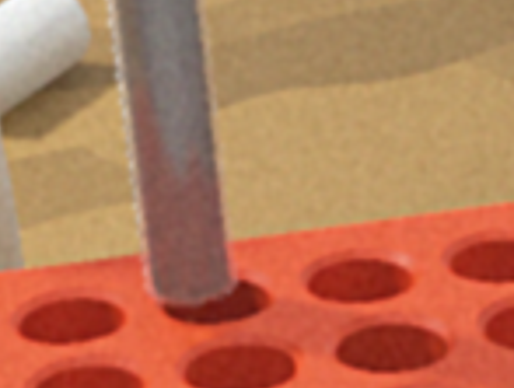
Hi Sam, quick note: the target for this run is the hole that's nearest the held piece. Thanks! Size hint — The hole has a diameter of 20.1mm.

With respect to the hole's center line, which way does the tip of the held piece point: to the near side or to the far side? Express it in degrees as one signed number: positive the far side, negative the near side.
-4
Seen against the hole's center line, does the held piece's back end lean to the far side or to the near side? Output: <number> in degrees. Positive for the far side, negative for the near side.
4
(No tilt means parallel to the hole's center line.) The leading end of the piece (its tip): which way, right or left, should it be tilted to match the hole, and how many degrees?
Left, 2°
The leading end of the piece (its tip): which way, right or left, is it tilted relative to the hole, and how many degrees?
Right, 2°
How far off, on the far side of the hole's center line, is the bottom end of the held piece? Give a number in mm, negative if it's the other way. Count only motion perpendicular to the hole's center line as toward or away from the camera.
-2.2
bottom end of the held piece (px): x=192, y=289
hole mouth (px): x=216, y=295
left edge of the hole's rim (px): x=162, y=300
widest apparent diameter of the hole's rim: 109 px
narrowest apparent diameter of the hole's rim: 49 px
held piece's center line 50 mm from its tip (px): x=159, y=31
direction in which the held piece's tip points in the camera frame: [0.12, 0.92, 0.38]
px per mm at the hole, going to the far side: 2.5
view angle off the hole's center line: 63 degrees
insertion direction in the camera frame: [0.08, 0.89, 0.44]
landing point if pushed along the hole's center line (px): x=193, y=303
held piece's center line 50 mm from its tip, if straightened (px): x=169, y=36
